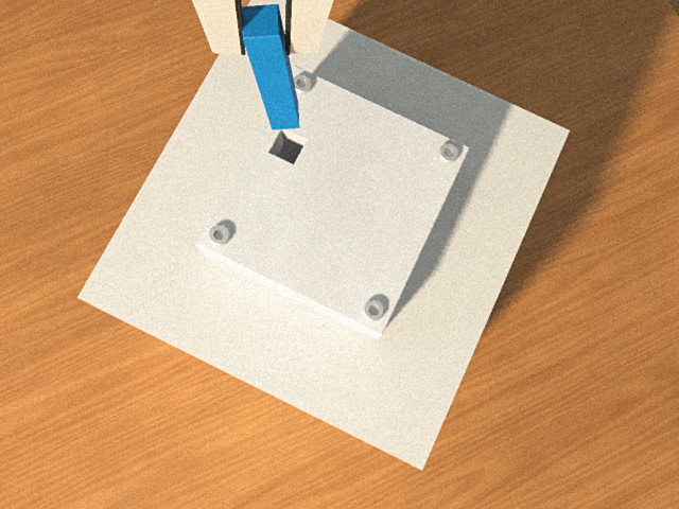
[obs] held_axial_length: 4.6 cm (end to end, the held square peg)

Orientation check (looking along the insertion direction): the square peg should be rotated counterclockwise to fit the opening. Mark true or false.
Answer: False
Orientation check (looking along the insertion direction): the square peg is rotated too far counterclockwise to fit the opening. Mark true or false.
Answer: True
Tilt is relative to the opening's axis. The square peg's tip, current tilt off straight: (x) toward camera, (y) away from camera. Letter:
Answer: x
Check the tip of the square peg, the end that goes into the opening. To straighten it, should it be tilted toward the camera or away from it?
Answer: Away from it
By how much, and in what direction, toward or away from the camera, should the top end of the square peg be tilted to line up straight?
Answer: 2° toward the camera
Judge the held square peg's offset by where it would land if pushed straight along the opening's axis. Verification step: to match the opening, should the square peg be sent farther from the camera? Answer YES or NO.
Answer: NO
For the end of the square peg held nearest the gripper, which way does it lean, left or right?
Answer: left
